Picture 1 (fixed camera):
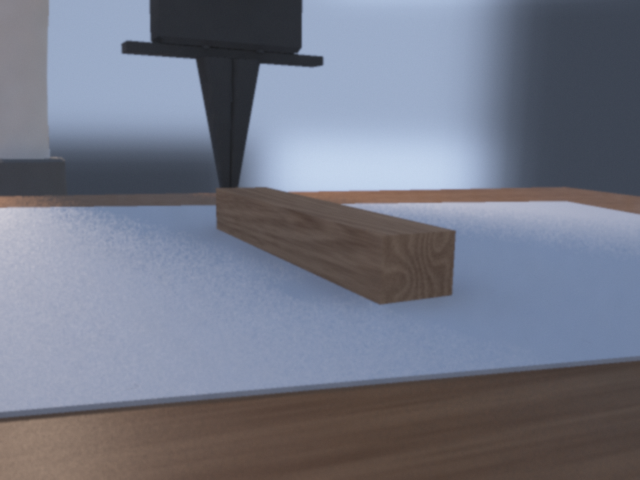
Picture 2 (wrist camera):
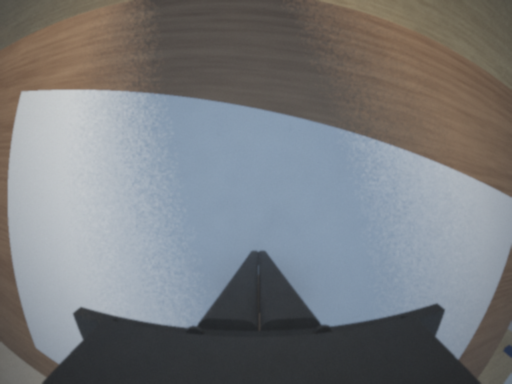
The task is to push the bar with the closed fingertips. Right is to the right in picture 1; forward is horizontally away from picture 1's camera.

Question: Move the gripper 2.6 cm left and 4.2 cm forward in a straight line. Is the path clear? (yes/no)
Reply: yes
